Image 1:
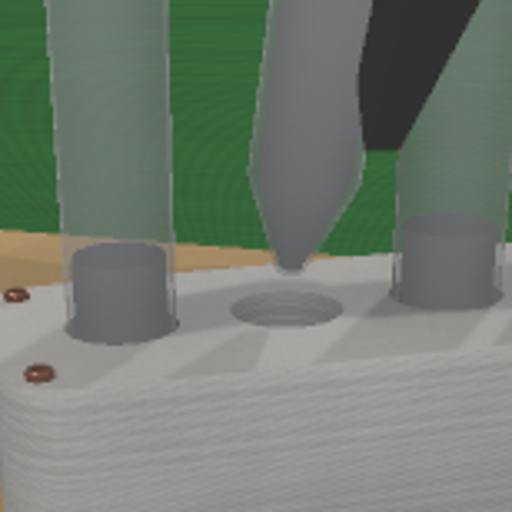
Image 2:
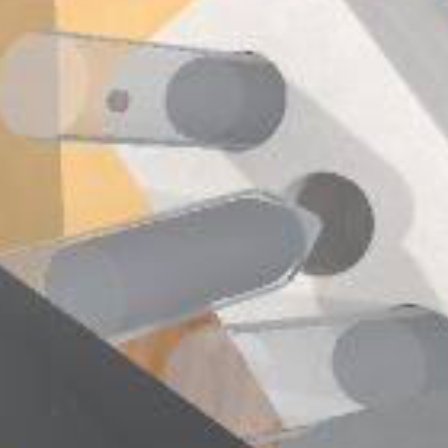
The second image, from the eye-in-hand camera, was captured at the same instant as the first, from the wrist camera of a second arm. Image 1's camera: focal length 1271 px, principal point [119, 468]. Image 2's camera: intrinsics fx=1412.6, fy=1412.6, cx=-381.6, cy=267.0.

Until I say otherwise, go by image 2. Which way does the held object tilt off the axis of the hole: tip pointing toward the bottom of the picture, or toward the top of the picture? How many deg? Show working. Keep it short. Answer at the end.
Tip at [309, 225]
50 mm back along its center line: [108, 284]
If it were straight, that would be at [127, 228]
The difference has a component of 56.9 px toward the bottom of the picture
At about 7.17 px/mm, that's 56.9 / 7.17 = 7.9 mm
Its rear end leans asin(7.9 / 50) = 9° that way, so its tip points toward the top of the picture
=> up, 9°

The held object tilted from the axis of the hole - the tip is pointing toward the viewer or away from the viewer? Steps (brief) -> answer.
If it were straight, the held object would be seen about 27° from end-on
It's seen about 32° from end-on
Its rear end leans 32 - 27 = 5° away from the viewer, so its tip points toward the viewer
=> toward

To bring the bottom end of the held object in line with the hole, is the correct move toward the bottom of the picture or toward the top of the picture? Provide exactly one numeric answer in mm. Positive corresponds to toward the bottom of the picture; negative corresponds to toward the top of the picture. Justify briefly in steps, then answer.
Tip at [309, 225], hole at [320, 224]
Gap along the axis ≈ 5.6 mm
Pushed straight in, it lands at [326, 224]
Its miss has a component of 0.4 px toward the bottom of the picture
Scale that way ≈ 6.17 px/mm
Offset = 0.4 / 6.17 = 0.1 mm
=> -0.1

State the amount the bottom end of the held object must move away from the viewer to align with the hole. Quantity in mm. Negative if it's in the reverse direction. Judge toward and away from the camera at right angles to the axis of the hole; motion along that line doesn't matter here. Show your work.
Image 2: tip at [309, 225], hole at [320, 224]
Image 1: tip at [289, 271], hole at [286, 308]
Let g be the gap along the axis, d the offset away from image 2's camera, and s the offset downward in image 2
s ≈ 0.1 mm
In image 2 it looks 1.5 mm out along the axis: 0.45 g + 0.9 d = 1.5
In image 1 it looks 5.7 mm out along the axis: 0.95 g - 0.31 d - 0.1 s = 5.7
Solving: g = 5.6 mm, d = -1.2 mm
=> 1.2
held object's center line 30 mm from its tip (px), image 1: [320, 70]
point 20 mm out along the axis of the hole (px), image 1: [287, 177]
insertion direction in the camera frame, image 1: [0.05, 0.90, 0.43]
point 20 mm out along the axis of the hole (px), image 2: [255, 225]
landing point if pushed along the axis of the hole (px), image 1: [288, 306]
